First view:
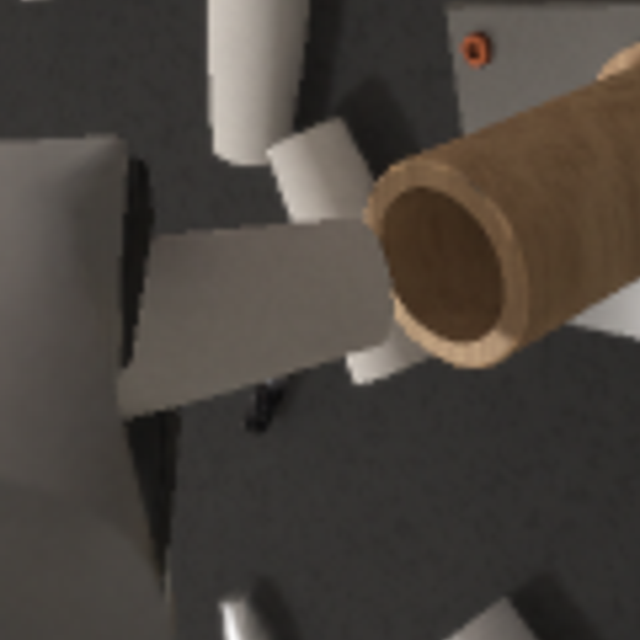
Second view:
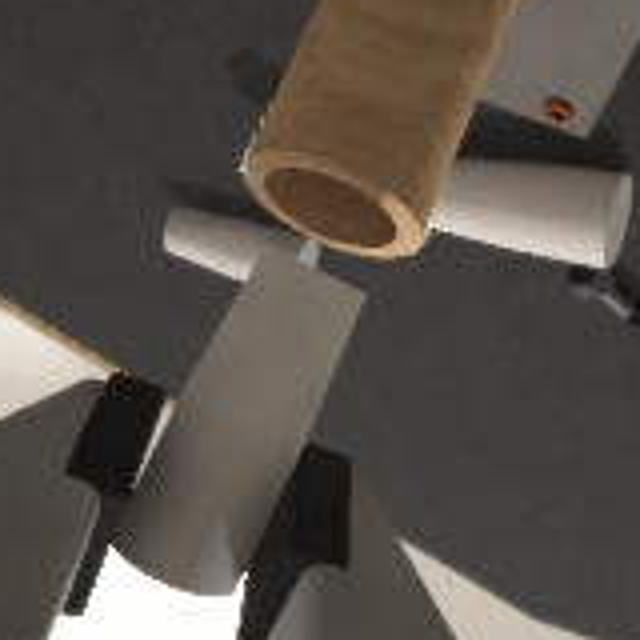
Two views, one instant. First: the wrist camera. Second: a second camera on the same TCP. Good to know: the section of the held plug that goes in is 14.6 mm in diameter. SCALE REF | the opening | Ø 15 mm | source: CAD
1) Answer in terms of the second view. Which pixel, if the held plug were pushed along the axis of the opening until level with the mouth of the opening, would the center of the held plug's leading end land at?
x=333, y=229
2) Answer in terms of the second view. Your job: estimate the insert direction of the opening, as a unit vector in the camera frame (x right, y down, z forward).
[0.36, -0.90, 0.23]
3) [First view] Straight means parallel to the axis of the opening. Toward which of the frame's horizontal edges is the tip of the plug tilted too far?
Toward the bottom edge
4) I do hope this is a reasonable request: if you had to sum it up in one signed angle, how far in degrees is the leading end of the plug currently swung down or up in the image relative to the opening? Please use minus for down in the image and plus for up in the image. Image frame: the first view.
-14°
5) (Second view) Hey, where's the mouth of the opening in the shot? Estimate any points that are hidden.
x=330, y=210
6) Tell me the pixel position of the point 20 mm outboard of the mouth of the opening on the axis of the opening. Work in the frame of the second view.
x=256, y=382
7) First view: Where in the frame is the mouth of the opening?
x=438, y=266
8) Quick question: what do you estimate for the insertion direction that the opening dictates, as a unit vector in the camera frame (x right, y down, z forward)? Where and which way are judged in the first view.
[0.76, -0.31, 0.56]
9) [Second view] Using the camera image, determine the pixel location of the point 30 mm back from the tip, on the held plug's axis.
x=198, y=512
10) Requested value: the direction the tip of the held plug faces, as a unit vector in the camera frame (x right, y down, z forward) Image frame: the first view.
[0.94, -0.16, 0.31]
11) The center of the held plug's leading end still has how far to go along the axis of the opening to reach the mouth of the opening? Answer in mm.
5 mm
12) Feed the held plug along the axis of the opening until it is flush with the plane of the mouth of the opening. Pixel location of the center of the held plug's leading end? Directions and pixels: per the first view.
x=403, y=262
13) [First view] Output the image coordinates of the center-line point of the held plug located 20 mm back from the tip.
x=151, y=323
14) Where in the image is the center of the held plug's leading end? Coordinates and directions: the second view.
x=316, y=269
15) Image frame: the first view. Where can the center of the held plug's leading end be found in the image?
x=364, y=281
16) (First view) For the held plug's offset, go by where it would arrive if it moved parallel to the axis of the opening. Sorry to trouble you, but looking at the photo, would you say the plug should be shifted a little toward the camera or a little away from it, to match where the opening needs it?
toward
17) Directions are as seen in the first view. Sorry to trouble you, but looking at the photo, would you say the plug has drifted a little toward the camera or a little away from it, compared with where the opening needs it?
away
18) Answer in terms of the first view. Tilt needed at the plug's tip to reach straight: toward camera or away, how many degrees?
Away, 14°
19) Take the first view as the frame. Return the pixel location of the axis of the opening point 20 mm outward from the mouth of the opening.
x=269, y=350
